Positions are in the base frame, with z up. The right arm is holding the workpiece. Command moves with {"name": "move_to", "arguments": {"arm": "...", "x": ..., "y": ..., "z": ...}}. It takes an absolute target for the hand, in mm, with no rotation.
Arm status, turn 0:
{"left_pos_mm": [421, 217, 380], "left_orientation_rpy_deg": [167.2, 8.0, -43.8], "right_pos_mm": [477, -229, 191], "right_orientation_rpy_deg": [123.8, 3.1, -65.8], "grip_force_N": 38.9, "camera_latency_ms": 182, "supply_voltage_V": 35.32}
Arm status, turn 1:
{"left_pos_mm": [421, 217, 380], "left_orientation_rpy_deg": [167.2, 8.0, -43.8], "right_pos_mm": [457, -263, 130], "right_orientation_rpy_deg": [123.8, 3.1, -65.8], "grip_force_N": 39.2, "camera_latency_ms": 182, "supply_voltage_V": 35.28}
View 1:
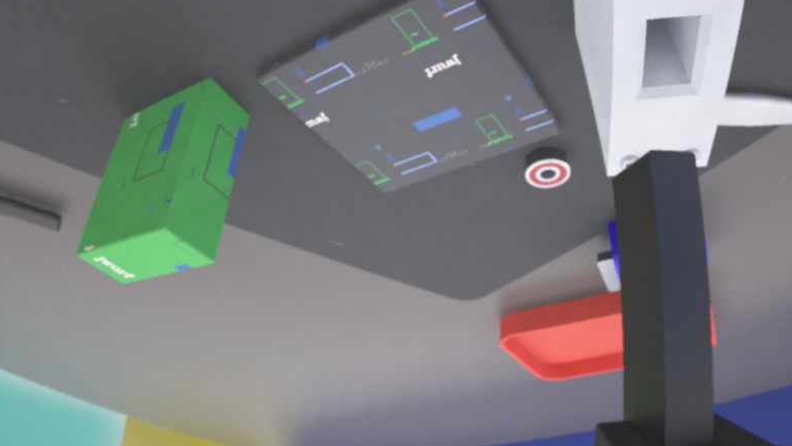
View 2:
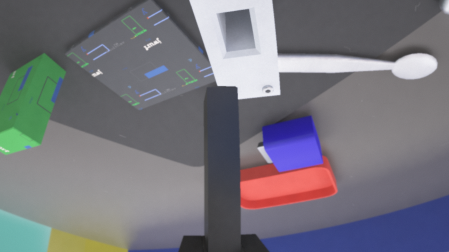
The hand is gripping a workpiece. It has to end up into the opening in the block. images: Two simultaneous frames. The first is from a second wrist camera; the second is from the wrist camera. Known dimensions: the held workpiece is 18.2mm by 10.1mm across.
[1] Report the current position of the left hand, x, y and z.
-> [421, 217, 380]
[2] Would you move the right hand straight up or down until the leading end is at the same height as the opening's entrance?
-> {"name": "move_to", "arguments": {"arm": "right", "x": 457, "y": -263, "z": 110}}
